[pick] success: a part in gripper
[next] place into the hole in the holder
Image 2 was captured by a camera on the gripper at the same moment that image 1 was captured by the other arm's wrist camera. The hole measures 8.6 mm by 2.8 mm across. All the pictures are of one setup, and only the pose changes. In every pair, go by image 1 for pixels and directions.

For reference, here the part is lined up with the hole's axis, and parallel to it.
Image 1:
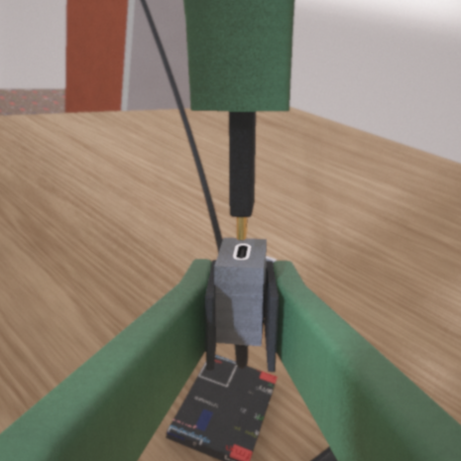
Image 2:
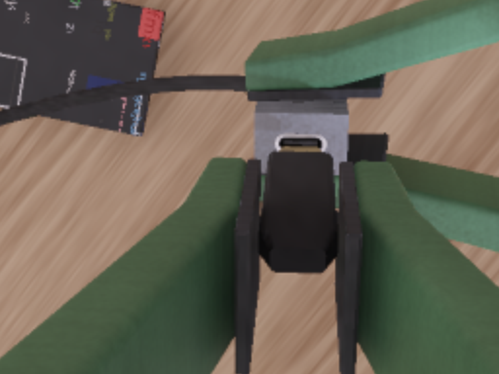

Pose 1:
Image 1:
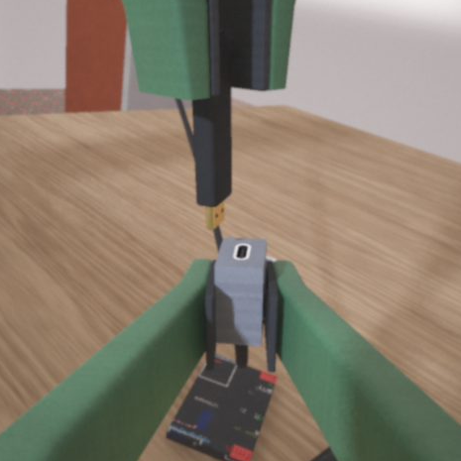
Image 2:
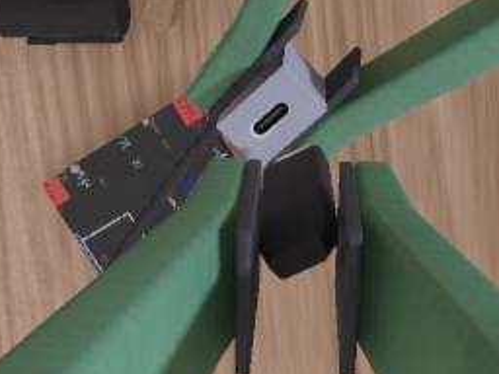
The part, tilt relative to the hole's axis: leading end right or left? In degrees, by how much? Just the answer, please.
0°
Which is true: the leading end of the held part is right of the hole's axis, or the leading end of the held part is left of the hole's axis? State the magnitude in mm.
left, 7.0 mm
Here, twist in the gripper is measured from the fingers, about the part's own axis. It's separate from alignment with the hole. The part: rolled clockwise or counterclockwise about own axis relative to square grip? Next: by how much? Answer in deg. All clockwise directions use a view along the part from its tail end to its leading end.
counterclockwise, 28°
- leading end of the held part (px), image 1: (215, 223)
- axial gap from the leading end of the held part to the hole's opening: 7.9 mm

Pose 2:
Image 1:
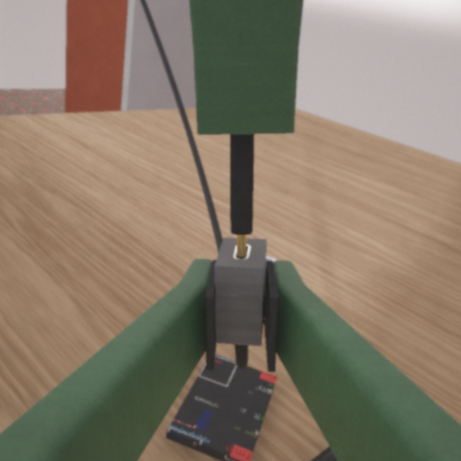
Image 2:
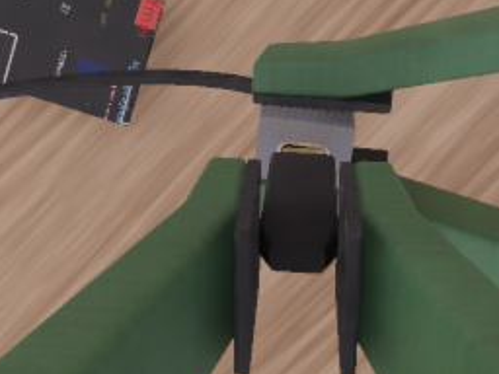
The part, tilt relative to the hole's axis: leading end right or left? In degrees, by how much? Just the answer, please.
0°
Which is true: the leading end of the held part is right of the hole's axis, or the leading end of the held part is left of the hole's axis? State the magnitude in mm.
left, 0.1 mm
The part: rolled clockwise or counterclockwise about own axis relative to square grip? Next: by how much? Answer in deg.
clockwise, 2°
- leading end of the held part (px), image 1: (241, 251)
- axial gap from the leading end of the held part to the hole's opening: 0.2 mm

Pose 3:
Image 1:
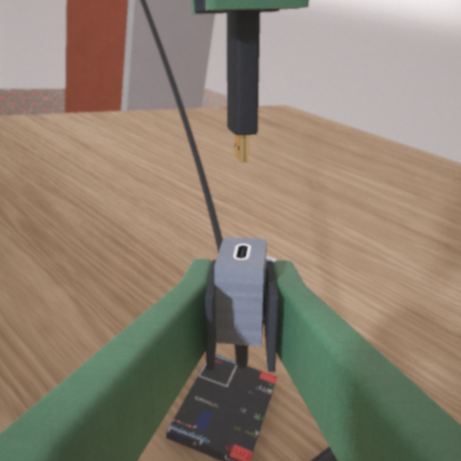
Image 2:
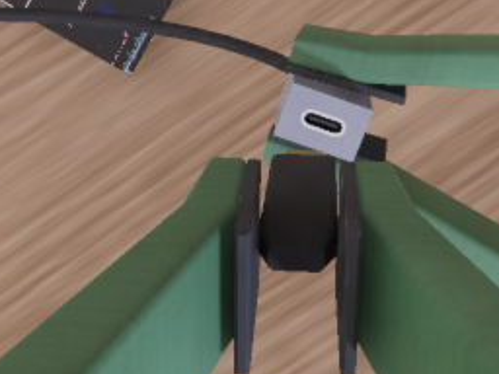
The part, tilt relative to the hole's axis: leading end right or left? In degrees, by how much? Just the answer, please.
0°
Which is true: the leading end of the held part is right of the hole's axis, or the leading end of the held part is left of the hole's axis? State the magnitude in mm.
left, 0.2 mm
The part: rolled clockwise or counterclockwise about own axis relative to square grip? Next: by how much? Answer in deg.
0°
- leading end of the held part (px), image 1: (241, 159)
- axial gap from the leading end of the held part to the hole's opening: 24.3 mm
